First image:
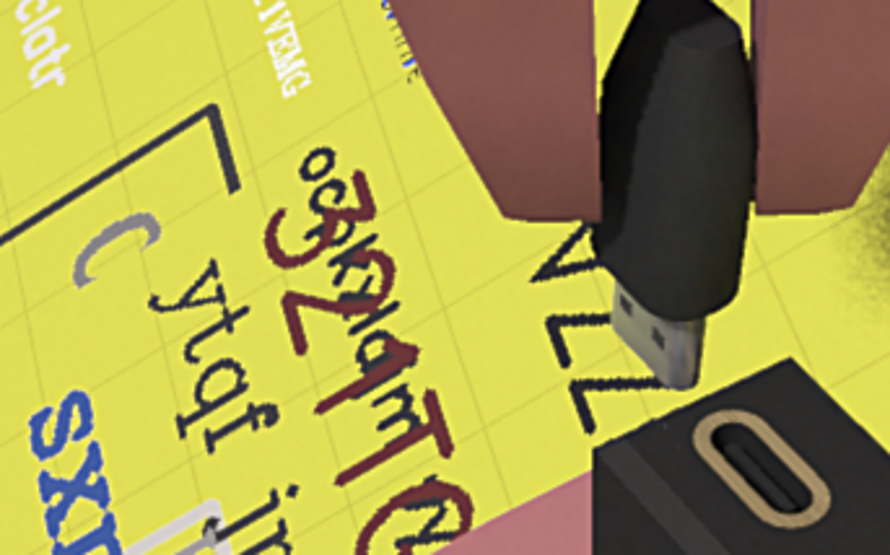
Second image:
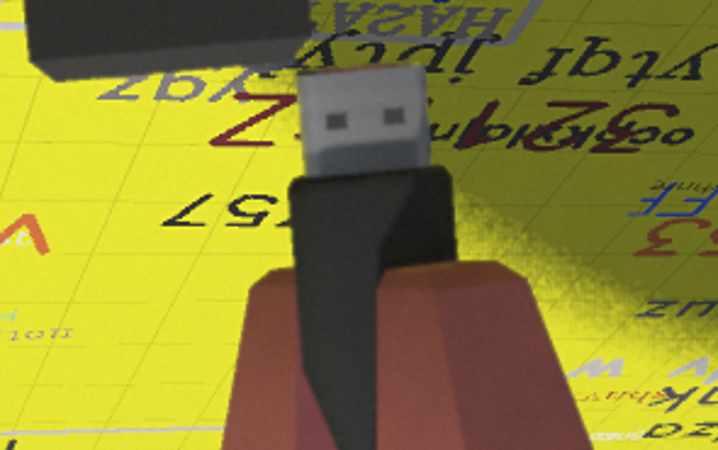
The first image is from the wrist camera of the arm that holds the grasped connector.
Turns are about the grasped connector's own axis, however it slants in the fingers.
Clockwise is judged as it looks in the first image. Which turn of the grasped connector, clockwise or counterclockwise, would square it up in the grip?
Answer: Clockwise

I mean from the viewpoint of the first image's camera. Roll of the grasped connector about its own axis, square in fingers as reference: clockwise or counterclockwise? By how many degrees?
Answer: Counterclockwise, 32°

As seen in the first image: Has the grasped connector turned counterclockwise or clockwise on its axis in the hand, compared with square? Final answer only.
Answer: Counterclockwise
